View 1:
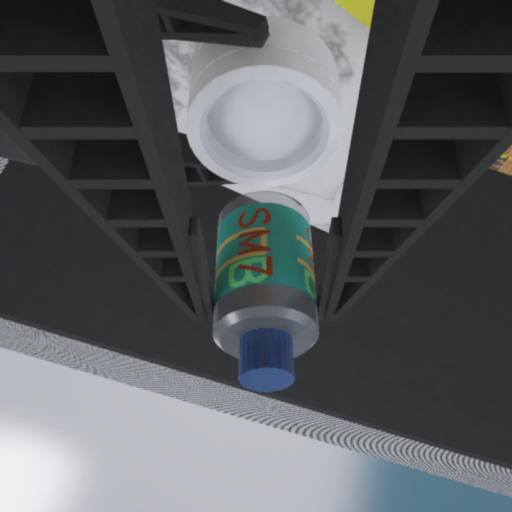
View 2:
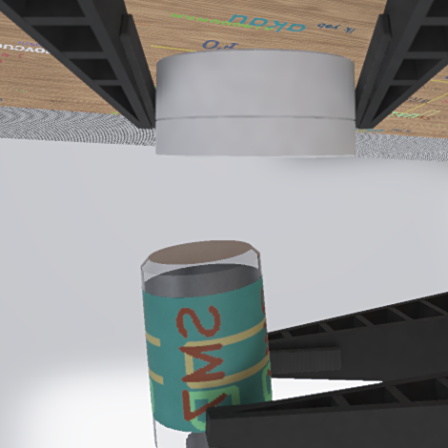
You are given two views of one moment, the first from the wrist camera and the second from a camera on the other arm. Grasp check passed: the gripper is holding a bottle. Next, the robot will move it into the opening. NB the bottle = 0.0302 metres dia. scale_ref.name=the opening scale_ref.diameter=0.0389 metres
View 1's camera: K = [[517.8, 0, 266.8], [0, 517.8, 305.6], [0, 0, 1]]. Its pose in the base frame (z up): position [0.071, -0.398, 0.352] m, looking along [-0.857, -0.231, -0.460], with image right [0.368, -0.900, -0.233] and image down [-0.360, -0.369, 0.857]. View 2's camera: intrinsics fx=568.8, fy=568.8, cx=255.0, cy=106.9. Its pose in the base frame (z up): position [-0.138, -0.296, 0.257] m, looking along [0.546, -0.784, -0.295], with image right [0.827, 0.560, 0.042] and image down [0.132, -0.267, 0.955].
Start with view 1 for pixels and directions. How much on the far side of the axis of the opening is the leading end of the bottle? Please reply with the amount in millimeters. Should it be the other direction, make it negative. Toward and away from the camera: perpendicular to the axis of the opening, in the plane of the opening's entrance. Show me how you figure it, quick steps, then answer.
View 1: leading end at x=264, y=220, opening at x=264, y=135
View 2: leading end at x=200, y=251, opening at x=255, y=155
Let g be the gap along the axis, d the offset away from view 1's camera, and s the offset to the right in view 1
s ≈ -0.3 mm
In view 1 it looks 26.9 mm out along the axis: 0.68 g + 0.73 d = 26.9
In view 2 it looks 24.1 mm out along the axis: 1.0 g - 0.02 s = 24.1
Solving: g = 24.1 mm, d = 14.4 mm
So: 14.4

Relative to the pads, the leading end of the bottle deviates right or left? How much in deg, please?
left, 1°

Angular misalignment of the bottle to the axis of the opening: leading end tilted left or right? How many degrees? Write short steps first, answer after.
Leading end at x=264, y=220
50 mm back along its center line: x=266, y=353
If it were straight, that would be at x=264, y=360
The difference has a component of 2.1 px right
At about 3.55 px/mm, that's 2.1 / 3.55 = 0.6 mm
Its rear end leans asin(0.6 / 50) = 1° that way, so its leading end points left
So: left, 1°

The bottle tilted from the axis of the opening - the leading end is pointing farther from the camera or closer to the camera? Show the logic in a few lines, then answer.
If it were straight, the bottle would be seen about 52° from end-on
It's seen about 47° from end-on
Its rear end leans 52 - 47 = 5° closer to the camera, so its leading end points farther from the camera
So: farther
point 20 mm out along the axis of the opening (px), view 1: x=264, y=181
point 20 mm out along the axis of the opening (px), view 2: x=255, y=233
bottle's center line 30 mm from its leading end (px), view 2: x=210, y=371
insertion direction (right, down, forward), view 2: [0.00, -1.00, 0.06]
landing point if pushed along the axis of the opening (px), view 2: x=200, y=155
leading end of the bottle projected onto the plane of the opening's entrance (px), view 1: x=263, y=166
